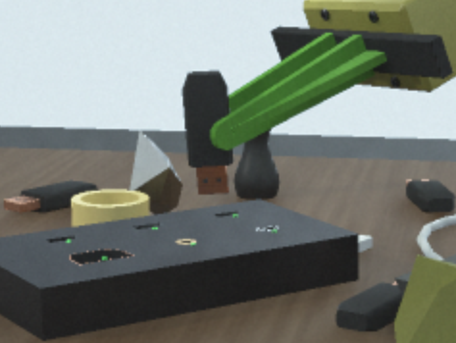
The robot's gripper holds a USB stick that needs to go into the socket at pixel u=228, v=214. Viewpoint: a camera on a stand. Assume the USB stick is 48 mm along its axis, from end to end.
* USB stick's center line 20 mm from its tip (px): (209, 143)
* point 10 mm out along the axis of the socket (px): (227, 190)
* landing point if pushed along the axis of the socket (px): (214, 232)
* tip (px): (213, 192)

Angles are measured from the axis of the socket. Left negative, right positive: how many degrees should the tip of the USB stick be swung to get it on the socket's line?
-3°

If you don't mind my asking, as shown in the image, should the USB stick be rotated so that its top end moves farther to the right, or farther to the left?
Its top end should move 3° farther to the right.
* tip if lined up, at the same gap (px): (227, 175)
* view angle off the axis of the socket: 76°

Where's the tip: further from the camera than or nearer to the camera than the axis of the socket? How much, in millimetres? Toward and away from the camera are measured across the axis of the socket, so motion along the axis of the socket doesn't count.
Unclear from this view: somewhere between 39.0 mm nearer and 24.0 mm nearer. A closer look or another angle would help.
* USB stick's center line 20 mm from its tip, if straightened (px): (212, 142)
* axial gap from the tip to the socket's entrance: 16.4 mm
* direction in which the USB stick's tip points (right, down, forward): [0.04, 0.92, 0.38]

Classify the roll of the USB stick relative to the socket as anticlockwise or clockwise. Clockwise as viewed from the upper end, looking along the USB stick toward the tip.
clockwise
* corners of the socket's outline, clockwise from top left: (212, 214), (237, 210), (244, 213), (218, 217)

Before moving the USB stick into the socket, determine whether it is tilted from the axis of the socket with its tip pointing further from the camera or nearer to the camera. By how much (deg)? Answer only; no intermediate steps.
4° further

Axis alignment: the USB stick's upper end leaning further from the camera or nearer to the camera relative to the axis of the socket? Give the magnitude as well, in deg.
4° nearer

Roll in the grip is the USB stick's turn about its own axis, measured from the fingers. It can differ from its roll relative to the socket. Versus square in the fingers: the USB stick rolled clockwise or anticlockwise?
clockwise
